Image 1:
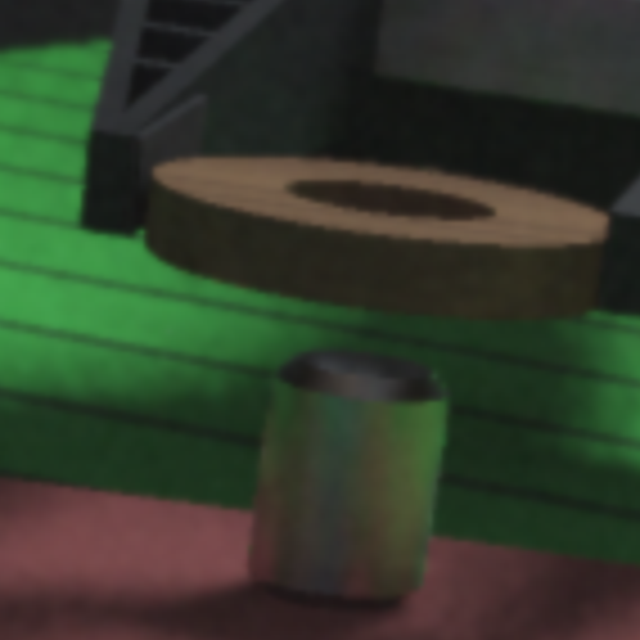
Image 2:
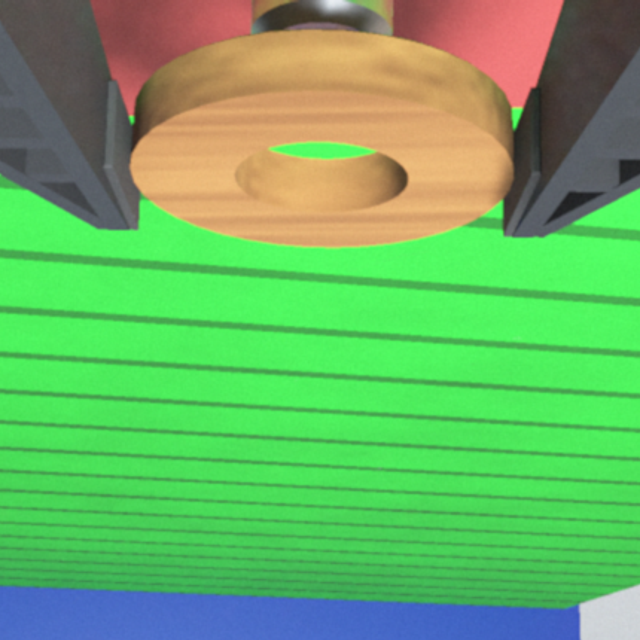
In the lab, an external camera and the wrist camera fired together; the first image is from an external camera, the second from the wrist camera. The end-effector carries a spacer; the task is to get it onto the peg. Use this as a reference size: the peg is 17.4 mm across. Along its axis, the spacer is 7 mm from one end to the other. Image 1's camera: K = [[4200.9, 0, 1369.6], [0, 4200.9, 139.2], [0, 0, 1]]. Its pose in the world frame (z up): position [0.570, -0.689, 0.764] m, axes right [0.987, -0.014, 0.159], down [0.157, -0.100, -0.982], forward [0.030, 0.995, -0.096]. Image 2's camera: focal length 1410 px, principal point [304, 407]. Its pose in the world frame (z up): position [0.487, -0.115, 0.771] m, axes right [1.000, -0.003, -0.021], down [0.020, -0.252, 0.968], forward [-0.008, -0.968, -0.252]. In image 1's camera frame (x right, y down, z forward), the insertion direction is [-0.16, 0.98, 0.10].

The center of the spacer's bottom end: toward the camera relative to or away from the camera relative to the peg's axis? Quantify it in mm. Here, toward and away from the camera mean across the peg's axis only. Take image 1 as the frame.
toward, 0.5 mm
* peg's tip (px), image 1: [364, 363]
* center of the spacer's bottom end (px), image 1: [380, 272]
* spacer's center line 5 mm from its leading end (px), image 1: [387, 223]
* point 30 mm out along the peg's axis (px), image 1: [405, 68]
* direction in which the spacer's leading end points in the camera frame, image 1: [-0.15, 0.98, 0.10]
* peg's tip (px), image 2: [321, 50]
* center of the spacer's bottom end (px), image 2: [323, 123]
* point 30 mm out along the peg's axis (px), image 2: [316, 281]
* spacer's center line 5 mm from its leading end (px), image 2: [322, 161]
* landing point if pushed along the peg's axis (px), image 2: [324, 52]
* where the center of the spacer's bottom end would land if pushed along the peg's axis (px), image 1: [367, 365]
